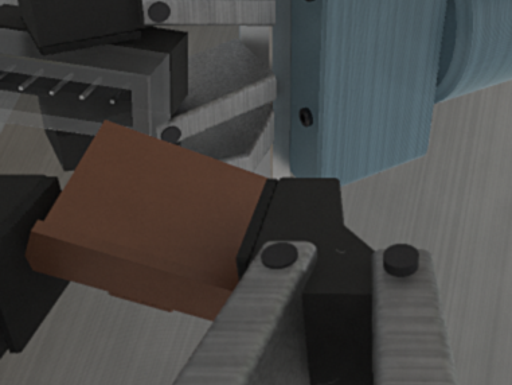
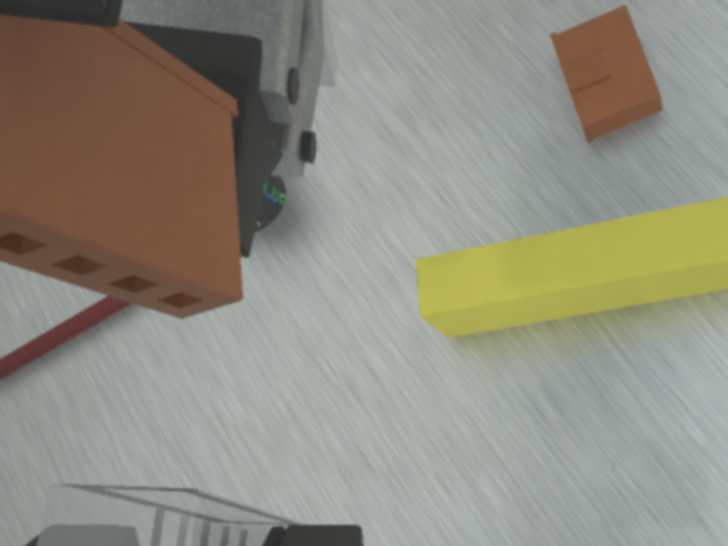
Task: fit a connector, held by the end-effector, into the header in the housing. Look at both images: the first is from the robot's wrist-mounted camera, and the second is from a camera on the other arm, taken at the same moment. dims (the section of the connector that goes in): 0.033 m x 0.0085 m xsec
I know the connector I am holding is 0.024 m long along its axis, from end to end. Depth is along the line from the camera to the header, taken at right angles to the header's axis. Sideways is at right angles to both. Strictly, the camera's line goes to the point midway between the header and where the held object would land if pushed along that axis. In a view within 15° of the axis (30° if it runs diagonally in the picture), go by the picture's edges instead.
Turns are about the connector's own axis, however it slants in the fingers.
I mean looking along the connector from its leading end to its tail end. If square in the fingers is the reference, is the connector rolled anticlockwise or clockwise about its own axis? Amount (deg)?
Anticlockwise, 27°

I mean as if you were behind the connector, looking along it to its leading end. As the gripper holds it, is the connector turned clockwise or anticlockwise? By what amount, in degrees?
Clockwise, 27°
